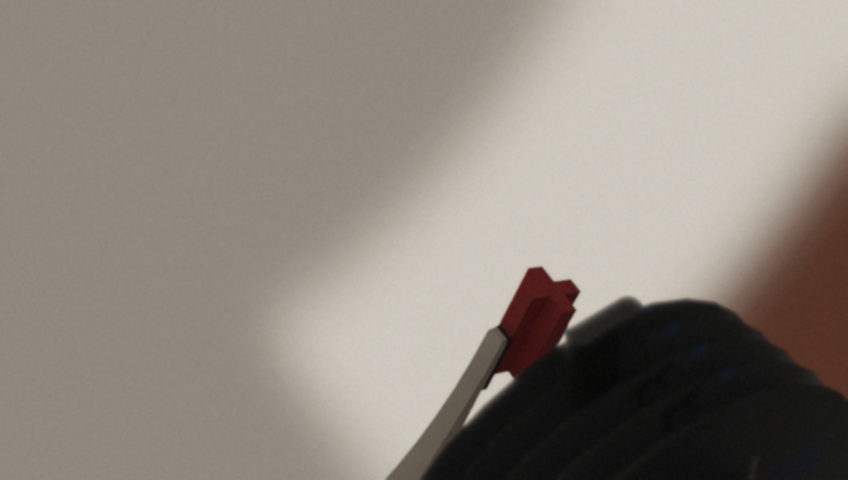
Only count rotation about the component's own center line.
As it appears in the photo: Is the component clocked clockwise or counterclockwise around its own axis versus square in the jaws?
Clockwise

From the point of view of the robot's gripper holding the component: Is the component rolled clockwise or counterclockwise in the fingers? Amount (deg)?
Counterclockwise, 4.8°
